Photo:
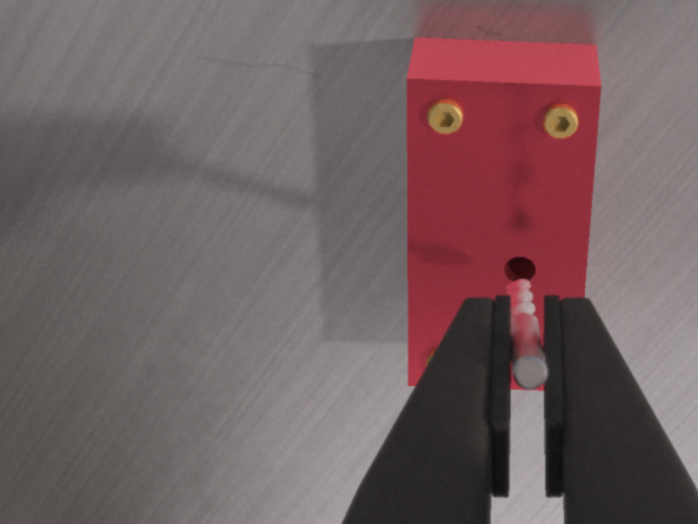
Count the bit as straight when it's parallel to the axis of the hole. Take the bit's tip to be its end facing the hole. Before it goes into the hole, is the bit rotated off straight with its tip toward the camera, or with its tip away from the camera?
It's rotated with its tip away from the camera.
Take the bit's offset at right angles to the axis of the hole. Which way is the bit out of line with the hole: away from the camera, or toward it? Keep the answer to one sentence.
It is out of line toward the camera.
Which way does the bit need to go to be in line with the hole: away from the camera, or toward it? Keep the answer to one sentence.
It needs to go away from the camera.
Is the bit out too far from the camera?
No
